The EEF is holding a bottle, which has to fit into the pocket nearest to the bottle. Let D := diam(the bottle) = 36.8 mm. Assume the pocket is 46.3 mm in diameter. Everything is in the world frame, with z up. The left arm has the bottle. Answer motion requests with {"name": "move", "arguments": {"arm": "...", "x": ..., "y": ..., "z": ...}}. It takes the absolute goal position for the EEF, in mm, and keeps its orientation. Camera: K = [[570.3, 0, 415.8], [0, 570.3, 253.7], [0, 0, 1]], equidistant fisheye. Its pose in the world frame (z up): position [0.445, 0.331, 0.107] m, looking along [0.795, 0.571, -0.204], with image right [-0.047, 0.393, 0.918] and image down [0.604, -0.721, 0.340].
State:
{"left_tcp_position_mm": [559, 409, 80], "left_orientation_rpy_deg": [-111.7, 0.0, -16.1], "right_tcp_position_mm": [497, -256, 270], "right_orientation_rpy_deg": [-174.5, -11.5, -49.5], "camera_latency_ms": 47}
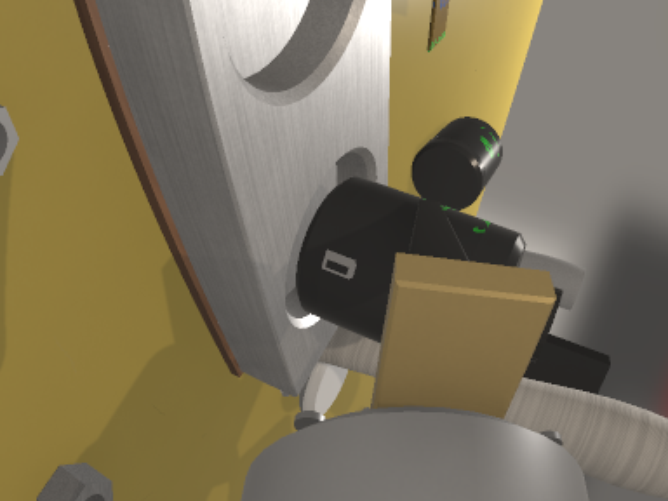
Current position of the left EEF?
[559, 409, 80]

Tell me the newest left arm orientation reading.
[-111.7, 0.0, -16.1]
